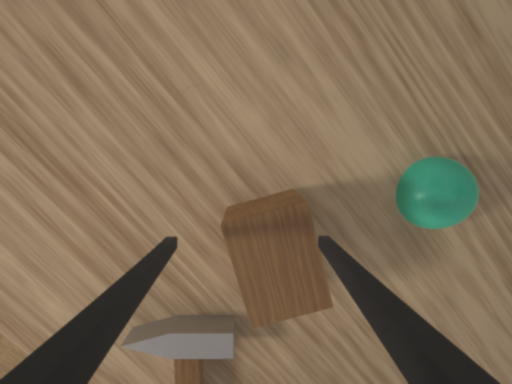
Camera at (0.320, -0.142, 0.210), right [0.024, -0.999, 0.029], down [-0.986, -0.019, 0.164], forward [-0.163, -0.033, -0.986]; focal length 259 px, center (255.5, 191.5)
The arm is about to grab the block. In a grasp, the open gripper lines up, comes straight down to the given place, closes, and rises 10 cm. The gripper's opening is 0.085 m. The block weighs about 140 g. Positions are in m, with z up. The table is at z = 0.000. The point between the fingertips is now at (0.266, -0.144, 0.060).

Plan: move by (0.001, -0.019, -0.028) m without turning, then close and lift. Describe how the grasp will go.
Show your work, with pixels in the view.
Open fingertips: (215, 226) and (334, 226)
Their height above the table: 0.033 m
Way in: clear.
The fingers overlap it by 0.021 m from their tips.
Width at the pads: 0.059 m
Once gripped, the pads press on it about 10° from head-on.
Weight: about 140 g
Center of mass: (274, 251), 0.022 m horizontally from the middle of where it's gripped
The pads can hold that.
Answer: It's held firmly, and lifts cleanly.

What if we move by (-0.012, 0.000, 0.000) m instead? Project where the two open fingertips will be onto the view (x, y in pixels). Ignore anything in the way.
(177, 260) and (316, 259)

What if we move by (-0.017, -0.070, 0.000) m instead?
(291, 269) and (426, 268)

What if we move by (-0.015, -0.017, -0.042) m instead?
(214, 241) and (323, 241)

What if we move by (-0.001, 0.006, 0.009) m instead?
(162, 249) and (311, 248)

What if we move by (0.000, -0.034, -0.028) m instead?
(236, 228) and (354, 227)

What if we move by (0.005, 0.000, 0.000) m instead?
(177, 233) and (318, 232)

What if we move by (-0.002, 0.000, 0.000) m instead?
(177, 244) and (317, 243)

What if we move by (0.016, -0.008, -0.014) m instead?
(194, 210) and (325, 210)
